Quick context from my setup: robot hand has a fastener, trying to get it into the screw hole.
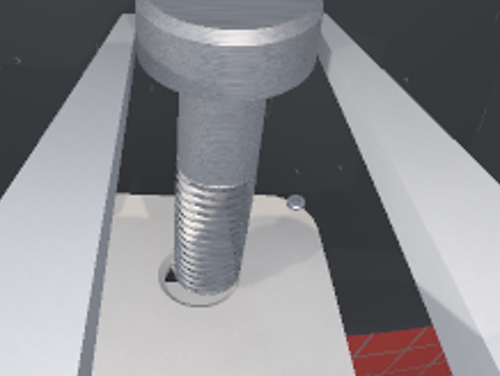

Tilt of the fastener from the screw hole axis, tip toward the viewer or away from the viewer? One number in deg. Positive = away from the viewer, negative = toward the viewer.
-0.3
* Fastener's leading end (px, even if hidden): (206, 270)
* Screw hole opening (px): (199, 275)
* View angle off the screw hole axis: 33.8°
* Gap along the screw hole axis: 3 mm
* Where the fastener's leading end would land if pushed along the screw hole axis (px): (206, 274)
